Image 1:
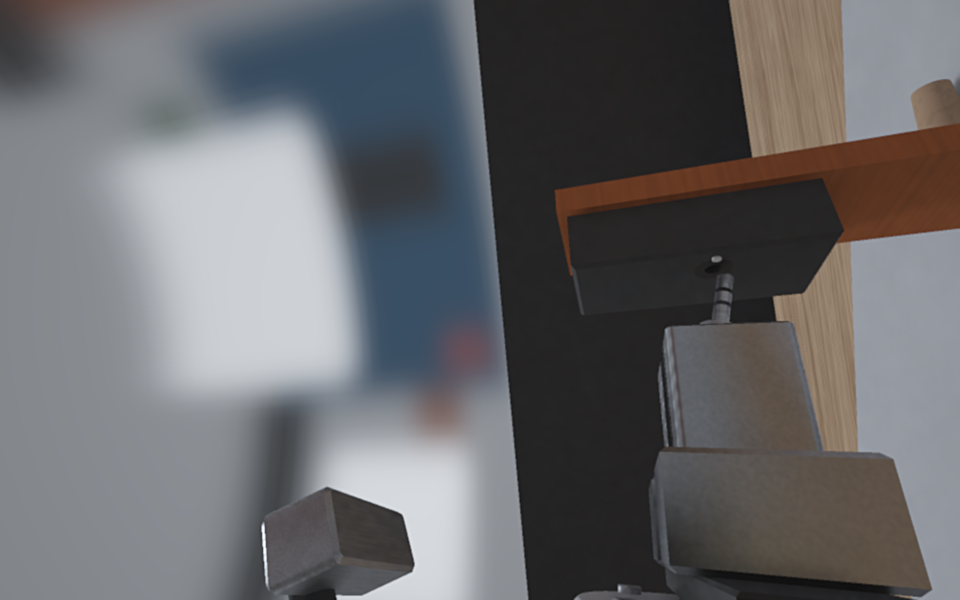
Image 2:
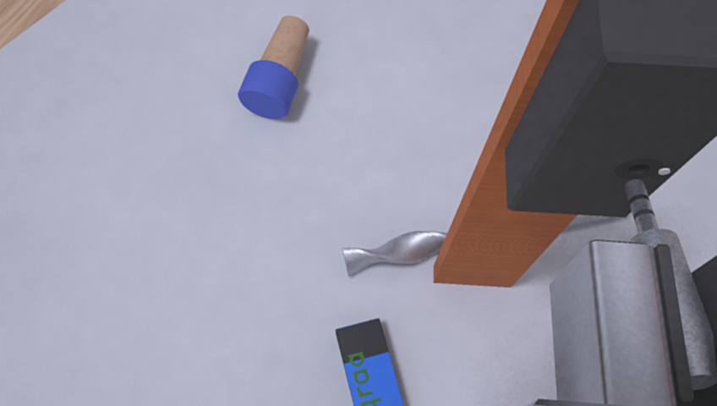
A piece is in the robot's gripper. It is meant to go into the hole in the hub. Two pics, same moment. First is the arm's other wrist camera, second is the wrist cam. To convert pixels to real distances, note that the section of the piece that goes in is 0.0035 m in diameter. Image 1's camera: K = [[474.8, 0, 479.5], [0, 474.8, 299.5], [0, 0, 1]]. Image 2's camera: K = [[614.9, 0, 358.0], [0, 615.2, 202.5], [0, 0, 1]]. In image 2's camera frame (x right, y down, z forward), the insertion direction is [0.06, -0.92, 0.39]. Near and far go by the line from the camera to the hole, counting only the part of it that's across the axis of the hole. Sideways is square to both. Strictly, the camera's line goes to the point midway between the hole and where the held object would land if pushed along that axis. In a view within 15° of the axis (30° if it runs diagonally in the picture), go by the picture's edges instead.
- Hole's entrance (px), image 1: (713, 269)
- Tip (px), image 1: (725, 275)
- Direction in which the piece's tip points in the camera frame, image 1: [0.30, -0.87, 0.39]
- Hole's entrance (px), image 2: (638, 168)
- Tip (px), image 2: (633, 183)
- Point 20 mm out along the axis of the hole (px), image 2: (652, 271)
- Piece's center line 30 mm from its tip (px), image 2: (678, 324)
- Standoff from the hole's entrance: 2 mm
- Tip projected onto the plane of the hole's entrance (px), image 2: (632, 174)
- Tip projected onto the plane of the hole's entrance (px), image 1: (723, 268)

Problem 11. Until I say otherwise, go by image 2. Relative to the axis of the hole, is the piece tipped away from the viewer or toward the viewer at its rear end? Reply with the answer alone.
Toward

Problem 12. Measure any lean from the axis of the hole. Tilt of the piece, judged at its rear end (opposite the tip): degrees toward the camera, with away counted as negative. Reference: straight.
15°

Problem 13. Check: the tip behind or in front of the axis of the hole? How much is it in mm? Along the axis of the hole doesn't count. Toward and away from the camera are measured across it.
Behind, 2 mm

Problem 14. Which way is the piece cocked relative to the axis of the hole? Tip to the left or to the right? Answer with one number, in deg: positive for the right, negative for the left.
-8

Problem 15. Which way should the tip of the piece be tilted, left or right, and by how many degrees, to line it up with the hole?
Right, 8 degrees
